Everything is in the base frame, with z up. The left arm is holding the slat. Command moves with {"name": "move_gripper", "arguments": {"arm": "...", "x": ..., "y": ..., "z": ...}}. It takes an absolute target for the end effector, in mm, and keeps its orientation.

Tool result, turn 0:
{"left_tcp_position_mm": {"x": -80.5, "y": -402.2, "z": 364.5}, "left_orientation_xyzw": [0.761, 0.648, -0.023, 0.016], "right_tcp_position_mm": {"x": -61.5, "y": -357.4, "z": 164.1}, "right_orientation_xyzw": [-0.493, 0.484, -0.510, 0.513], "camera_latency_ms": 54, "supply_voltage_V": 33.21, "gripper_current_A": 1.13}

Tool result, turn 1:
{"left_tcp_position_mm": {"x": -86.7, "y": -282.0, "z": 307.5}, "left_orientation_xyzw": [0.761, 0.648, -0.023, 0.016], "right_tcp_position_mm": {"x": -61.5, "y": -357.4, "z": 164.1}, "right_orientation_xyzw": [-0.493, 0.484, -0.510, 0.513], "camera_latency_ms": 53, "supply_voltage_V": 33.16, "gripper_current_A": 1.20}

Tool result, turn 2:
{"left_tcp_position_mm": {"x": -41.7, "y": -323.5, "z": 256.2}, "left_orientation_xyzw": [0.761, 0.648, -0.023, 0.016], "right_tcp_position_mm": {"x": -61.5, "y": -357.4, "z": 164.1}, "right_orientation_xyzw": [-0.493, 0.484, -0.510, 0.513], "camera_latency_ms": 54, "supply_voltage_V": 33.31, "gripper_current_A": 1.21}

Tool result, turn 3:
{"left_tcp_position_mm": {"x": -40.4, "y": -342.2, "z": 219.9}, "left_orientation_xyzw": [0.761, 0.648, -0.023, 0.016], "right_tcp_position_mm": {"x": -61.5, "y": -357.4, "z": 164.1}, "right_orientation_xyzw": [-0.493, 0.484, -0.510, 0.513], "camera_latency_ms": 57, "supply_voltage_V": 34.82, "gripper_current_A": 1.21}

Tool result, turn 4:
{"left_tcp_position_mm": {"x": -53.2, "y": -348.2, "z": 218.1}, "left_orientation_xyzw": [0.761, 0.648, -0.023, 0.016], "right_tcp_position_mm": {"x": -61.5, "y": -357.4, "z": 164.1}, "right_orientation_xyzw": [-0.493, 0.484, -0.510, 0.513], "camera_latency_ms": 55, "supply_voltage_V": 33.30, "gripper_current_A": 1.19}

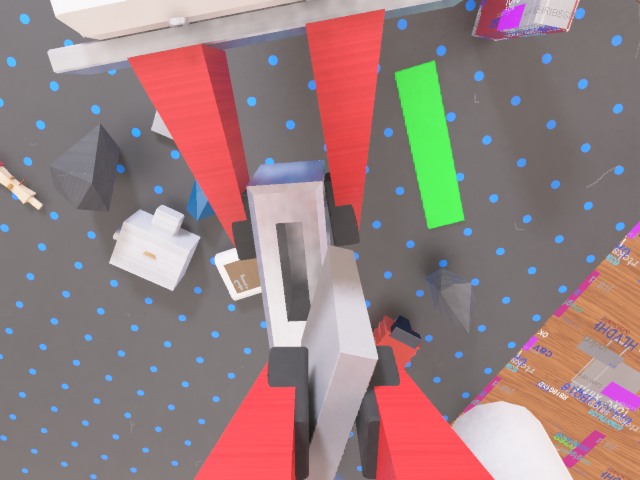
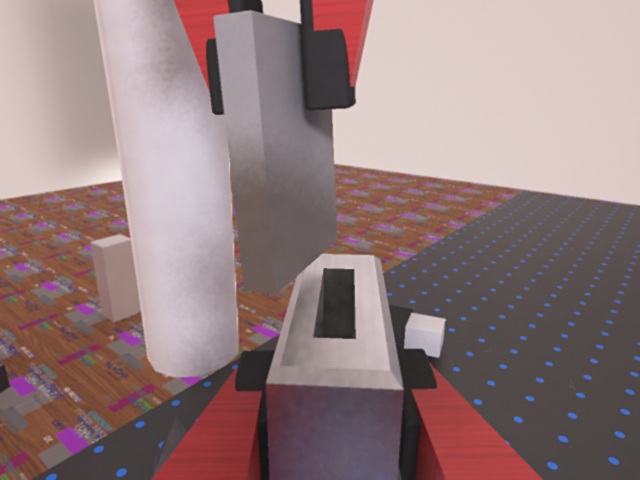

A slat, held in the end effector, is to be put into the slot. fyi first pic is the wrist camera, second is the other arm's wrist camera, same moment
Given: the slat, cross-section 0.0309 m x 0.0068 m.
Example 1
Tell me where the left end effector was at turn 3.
{"x": -40.4, "y": -342.2, "z": 219.9}
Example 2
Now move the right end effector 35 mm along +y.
{"name": "move_gripper", "arguments": {"arm": "right", "x": -61.5, "y": -322.4, "z": 164.1}}
